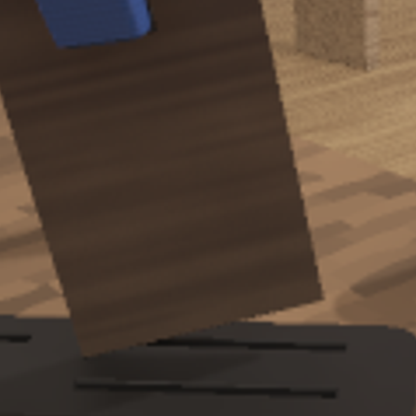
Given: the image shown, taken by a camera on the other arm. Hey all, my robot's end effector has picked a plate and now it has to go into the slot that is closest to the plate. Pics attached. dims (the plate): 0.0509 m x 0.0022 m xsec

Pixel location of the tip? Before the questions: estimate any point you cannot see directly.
(204,327)

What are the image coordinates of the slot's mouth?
(221,343)

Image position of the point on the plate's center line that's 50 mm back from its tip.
(142,90)

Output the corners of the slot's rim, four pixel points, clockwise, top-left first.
(102,336), (345,342), (344,350), (98,343)

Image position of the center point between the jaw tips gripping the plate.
(126,30)

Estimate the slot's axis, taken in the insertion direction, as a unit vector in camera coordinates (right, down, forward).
[0.02, 0.86, 0.50]

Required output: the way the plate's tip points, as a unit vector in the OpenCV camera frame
[0.18, 0.87, 0.45]

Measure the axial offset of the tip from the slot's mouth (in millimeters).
4.0 mm

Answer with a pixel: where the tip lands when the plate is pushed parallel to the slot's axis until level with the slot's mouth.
(206,344)

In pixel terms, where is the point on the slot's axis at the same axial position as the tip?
(220,326)

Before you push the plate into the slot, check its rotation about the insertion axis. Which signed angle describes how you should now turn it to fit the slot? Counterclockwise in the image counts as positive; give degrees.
-16°

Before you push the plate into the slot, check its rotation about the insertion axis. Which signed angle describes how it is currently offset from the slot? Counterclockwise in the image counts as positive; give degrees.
+16°

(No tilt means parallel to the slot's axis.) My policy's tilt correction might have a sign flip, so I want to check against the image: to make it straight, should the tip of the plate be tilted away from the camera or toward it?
The tip should be tilted away from the camera.

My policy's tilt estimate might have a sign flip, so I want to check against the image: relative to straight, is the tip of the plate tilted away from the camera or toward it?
The tip is tilted toward the camera.

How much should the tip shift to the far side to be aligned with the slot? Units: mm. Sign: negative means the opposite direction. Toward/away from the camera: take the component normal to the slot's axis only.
0.1

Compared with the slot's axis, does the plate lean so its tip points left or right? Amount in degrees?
right, 9°

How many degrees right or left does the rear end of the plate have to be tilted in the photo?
9° right.

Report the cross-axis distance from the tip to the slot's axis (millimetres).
3.2 mm
